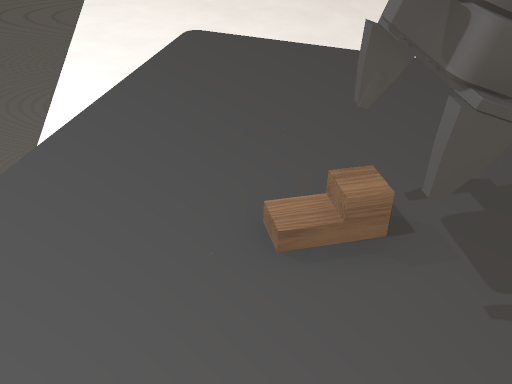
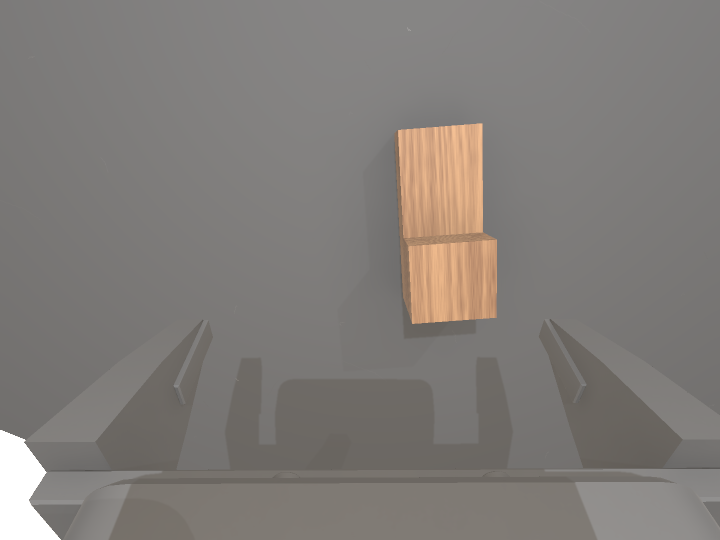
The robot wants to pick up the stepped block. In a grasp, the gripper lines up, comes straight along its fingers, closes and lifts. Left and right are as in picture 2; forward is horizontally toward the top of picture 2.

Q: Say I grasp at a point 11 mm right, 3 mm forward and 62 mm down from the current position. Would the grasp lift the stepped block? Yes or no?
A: Yes
